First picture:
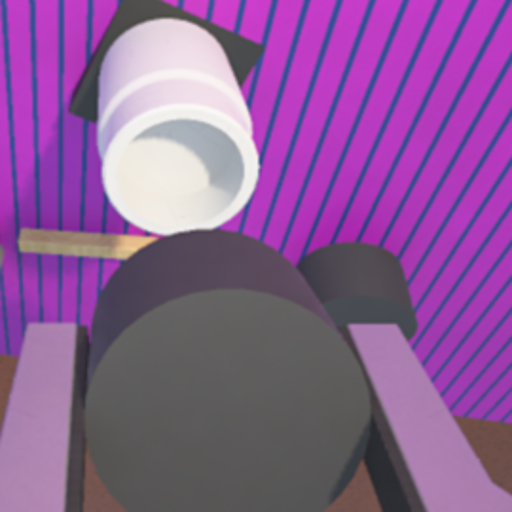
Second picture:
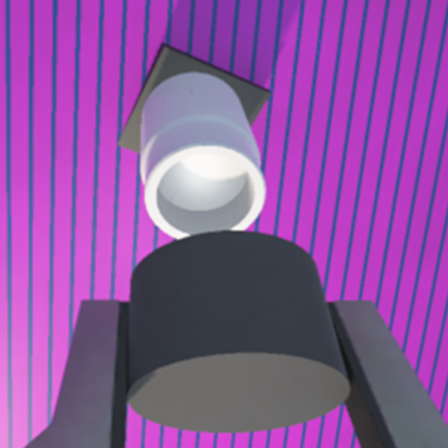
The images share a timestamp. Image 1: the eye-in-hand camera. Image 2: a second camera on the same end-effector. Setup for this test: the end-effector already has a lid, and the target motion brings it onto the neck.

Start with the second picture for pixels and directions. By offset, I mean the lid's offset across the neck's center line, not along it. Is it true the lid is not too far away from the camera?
Yes

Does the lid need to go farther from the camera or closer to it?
Farther from the camera, by 7.1 mm.

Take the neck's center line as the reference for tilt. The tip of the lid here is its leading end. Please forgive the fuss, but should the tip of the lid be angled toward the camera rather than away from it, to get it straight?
No

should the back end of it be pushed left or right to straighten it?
right

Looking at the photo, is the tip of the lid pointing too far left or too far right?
It's pointing too far right.

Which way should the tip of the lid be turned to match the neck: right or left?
Left
